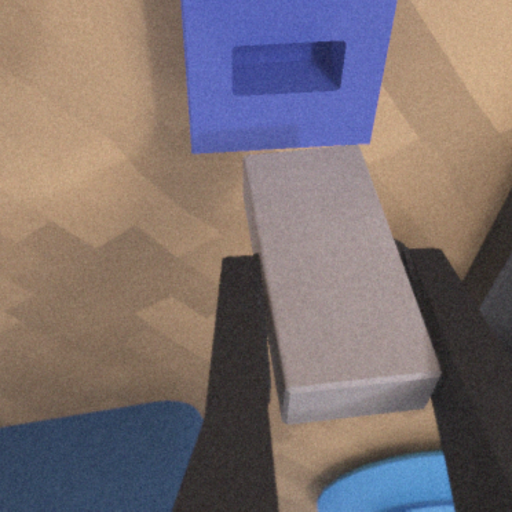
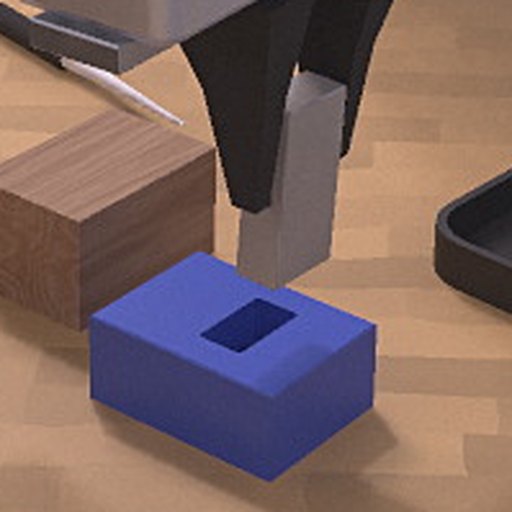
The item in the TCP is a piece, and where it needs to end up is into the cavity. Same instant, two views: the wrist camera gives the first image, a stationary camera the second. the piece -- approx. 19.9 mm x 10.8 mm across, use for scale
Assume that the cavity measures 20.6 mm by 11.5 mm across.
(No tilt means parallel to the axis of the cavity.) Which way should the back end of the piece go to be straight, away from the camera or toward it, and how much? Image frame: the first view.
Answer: Toward the camera, 2 degrees.

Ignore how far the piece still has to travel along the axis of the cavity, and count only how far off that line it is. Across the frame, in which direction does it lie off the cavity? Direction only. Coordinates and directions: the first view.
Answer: left

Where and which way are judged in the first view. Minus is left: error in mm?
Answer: -1.8 mm

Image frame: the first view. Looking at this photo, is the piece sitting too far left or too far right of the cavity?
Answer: It's sitting too far left.

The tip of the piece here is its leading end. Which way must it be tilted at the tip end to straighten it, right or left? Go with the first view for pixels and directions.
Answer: right

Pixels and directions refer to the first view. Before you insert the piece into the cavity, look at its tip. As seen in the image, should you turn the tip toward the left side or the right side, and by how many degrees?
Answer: The right side, 2 degrees

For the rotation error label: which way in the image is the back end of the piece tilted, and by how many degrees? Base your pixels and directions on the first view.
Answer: Right, 2°

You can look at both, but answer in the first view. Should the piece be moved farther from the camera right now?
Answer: No

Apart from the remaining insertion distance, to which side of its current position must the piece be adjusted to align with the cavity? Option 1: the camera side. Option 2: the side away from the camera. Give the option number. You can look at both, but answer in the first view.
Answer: 1

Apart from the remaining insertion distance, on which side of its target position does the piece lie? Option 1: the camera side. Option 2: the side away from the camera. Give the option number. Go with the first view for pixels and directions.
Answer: 2
